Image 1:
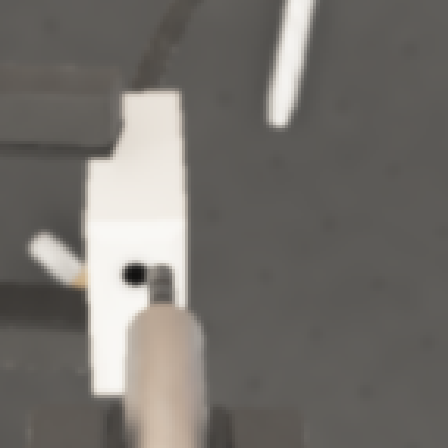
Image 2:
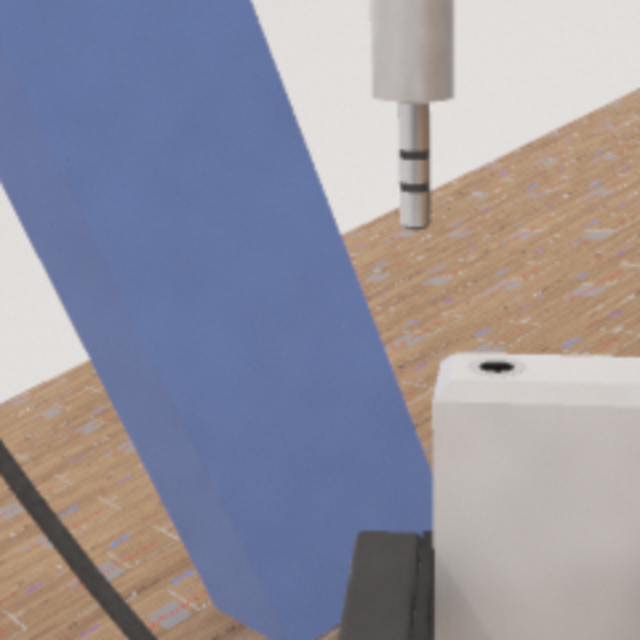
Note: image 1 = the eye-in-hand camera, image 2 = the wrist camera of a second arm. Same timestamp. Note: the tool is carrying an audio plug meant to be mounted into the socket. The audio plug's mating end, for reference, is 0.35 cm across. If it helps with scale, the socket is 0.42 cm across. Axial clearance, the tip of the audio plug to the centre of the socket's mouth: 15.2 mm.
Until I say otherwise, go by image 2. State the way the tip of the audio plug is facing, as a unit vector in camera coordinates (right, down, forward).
[-0.02, 0.88, 0.47]

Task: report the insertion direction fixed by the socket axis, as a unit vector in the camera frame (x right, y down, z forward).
[-0.02, 0.88, 0.47]

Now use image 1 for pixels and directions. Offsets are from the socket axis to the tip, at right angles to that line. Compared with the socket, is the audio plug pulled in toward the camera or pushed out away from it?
Pulled in

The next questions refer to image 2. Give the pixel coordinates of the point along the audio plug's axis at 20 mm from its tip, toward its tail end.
(412, 36)

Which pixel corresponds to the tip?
(415, 227)

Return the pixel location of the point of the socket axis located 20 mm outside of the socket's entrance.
(499, 192)

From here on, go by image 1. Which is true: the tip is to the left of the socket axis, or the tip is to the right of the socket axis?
right

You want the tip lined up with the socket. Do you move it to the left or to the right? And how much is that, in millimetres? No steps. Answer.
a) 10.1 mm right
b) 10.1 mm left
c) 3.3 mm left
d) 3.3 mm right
c

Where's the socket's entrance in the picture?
(136, 274)

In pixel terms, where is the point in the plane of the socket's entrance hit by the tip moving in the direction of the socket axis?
(159, 212)

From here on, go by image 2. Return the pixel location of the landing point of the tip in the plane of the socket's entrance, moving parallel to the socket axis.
(418, 355)

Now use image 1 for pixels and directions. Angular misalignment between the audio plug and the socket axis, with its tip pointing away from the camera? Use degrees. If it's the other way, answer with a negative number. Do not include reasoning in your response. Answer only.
0.0

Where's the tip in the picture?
(161, 272)

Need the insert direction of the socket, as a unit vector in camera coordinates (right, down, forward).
[0.02, -0.62, 0.78]

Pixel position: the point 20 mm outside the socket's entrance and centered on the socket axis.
(136, 358)

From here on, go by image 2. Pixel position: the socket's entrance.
(496, 367)

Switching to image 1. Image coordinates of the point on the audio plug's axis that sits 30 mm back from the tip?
(165, 418)
